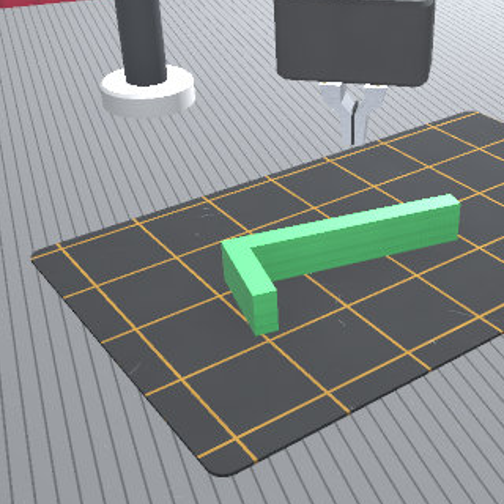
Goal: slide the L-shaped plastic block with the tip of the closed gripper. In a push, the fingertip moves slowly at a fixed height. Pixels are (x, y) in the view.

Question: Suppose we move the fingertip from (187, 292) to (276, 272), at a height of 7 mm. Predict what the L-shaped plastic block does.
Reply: It slides along with almost no turn.
